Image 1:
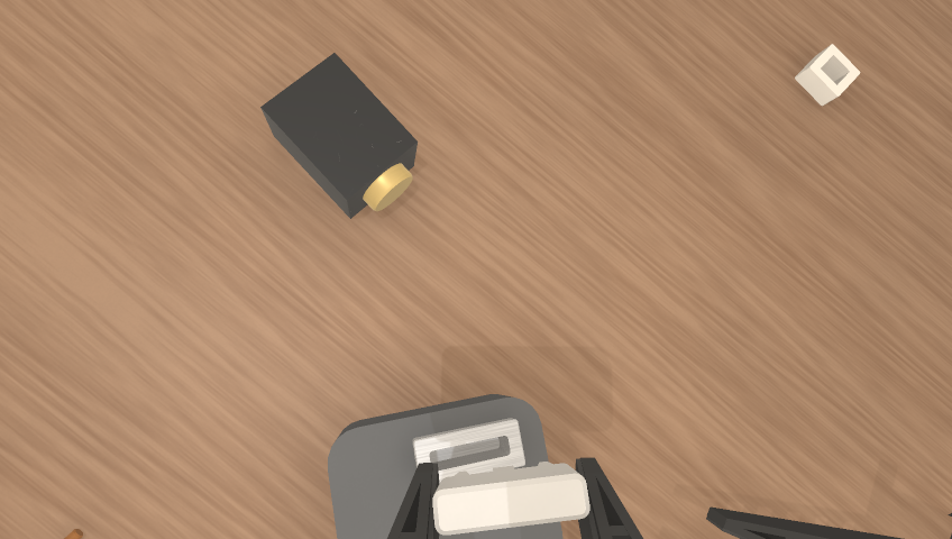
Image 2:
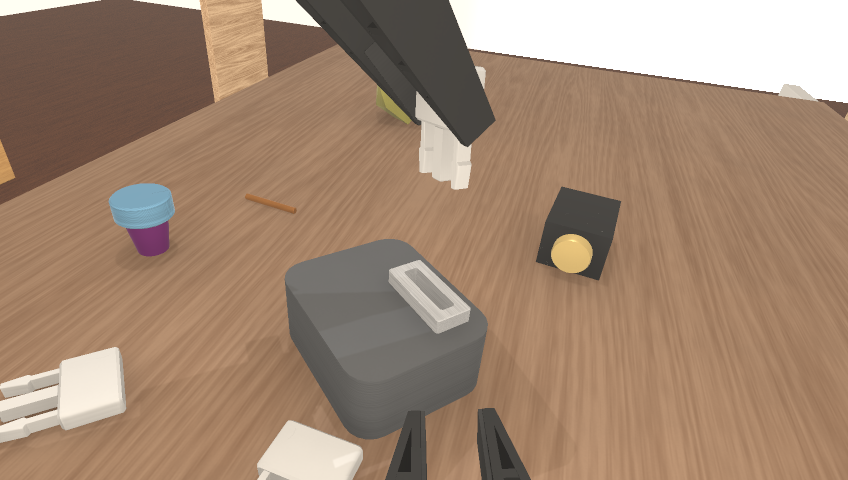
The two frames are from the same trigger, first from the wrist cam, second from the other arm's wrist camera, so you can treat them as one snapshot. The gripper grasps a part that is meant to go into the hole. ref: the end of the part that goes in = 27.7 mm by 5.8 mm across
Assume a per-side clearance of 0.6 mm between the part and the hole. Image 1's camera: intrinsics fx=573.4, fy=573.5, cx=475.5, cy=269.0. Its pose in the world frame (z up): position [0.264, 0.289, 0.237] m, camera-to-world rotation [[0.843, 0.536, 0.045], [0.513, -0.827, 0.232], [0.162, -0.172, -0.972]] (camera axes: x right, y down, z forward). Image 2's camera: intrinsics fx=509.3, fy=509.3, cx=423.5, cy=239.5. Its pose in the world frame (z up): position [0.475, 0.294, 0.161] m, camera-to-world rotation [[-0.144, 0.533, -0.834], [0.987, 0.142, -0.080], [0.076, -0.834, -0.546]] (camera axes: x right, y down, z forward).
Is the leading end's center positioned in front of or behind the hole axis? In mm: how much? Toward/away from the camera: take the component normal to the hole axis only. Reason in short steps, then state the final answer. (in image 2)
Leading end at (442, 179), hole at (428, 287)
Gap along the axis ≈ 51.6 mm
Pushed straight in, it lands at (430, 289)
Its miss has a component of 1.4 px toward the viewer
Scale that way ≈ 1.48 px/mm
Offset = 1.4 / 1.48 = 0.9 mm
=> 0.9 mm in front

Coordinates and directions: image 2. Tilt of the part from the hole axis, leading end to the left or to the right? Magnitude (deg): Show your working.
Leading end at (442, 179)
10 mm back along its center line: (444, 152)
If it were straight, that would be at (445, 153)
The difference has a component of 1.1 px to the left
At about 2.81 px/mm, that's 1.1 / 2.81 = 0.4 mm
Its back end leans asin(0.4 / 10) = 2° that way, so its leading end points to the right
=> 2° right

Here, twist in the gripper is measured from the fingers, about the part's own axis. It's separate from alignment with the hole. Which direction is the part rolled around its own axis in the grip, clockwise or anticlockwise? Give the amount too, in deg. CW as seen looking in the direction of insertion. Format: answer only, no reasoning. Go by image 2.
5° anticlockwise

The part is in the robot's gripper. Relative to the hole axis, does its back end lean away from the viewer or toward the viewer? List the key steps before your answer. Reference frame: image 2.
If it were straight, the part would be seen about 64° from end-on
It's seen about 74° from end-on
Its back end leans 74 - 64 = 10° away from the viewer, so its leading end points toward the viewer
=> Away
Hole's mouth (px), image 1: (470, 453)
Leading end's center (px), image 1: (504, 477)
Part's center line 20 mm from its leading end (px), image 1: (507, 489)
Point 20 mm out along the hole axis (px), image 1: (479, 461)
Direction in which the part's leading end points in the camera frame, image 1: [0.01, 0.22, 0.98]
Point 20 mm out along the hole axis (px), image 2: (432, 248)
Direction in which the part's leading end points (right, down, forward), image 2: [-0.05, 0.92, 0.39]
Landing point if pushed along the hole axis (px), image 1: (474, 451)

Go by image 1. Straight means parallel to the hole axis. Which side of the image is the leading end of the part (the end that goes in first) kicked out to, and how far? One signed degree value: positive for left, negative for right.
-10°
